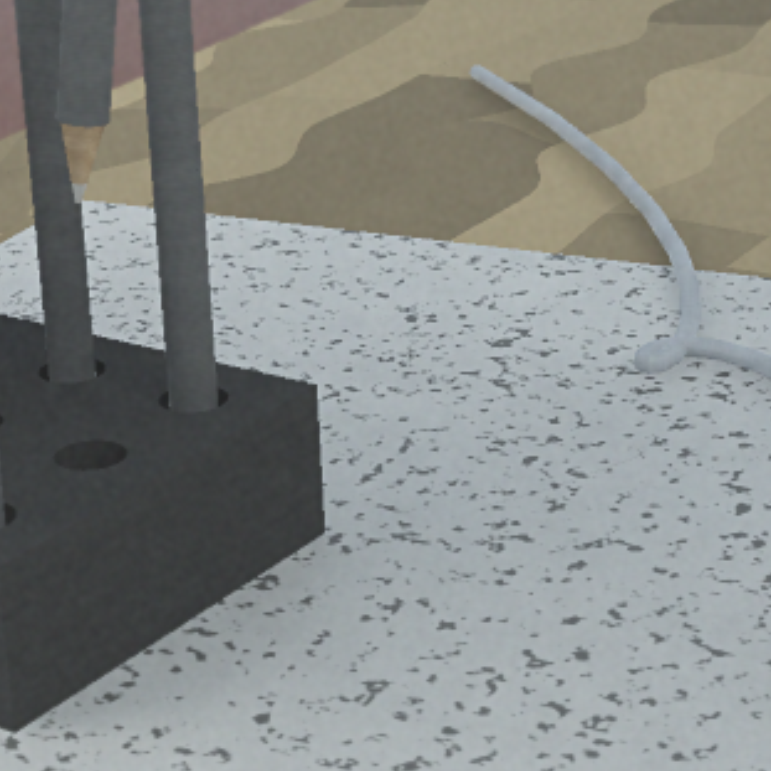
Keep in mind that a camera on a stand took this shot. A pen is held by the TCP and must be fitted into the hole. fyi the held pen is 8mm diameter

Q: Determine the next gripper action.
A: Swing the pen's rear end 8° left, pivoting on its leading end. Move the pen 1.5 mm left. Then slide it straight in.
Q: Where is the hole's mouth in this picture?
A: (90, 455)
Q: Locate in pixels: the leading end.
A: (78, 202)
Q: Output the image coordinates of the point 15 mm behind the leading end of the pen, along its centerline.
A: (83, 105)
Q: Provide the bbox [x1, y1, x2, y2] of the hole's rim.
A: [53, 440, 127, 470]
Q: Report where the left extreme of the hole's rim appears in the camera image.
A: (53, 458)
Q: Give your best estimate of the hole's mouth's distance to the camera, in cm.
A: 39.8 cm
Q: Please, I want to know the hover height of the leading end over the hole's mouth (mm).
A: 41.2
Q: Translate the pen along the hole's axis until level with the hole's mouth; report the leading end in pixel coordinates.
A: (100, 454)
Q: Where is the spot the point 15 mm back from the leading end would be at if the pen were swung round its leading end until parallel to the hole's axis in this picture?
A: (69, 106)
